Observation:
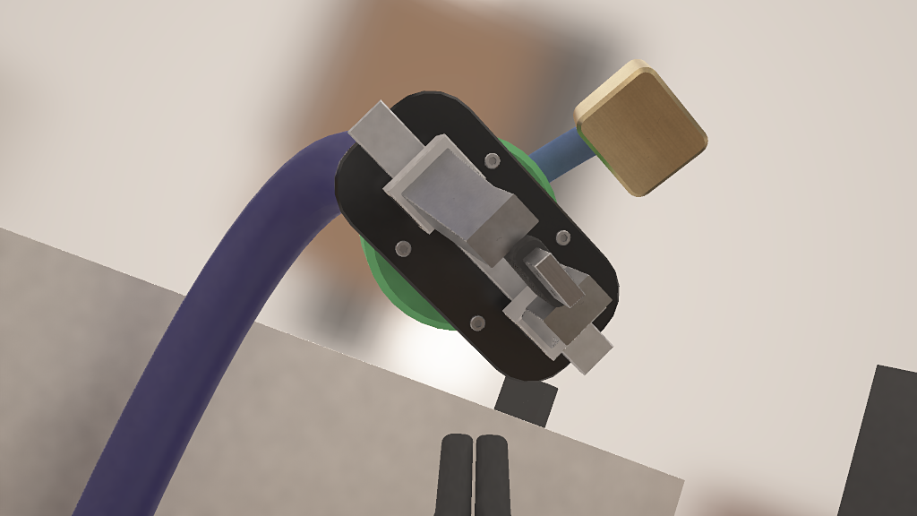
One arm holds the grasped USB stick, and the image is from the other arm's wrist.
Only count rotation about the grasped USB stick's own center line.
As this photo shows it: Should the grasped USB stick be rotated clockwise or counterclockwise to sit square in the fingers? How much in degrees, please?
Counterclockwise, 3°
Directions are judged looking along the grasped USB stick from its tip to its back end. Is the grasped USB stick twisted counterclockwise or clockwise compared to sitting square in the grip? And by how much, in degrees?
Clockwise, 3°
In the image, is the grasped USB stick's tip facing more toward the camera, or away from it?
Toward
